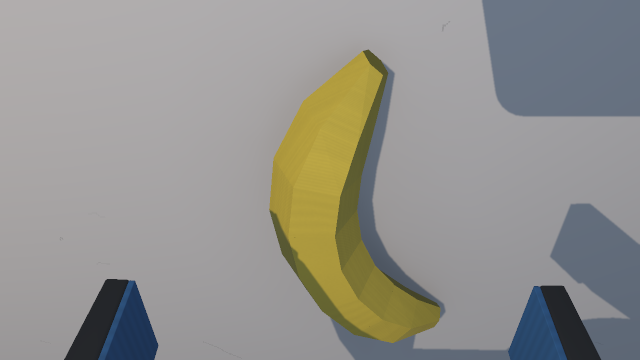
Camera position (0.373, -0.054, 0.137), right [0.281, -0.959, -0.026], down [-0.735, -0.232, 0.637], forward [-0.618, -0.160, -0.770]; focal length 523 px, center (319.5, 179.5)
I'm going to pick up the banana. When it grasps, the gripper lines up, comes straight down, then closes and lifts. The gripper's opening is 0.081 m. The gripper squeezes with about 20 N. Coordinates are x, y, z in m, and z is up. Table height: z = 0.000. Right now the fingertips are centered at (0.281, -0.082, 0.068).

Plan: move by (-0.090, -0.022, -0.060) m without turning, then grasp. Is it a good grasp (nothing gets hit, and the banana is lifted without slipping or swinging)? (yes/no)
no

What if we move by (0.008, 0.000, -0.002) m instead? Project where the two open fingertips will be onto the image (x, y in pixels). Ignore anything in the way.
(153, 286) and (536, 291)
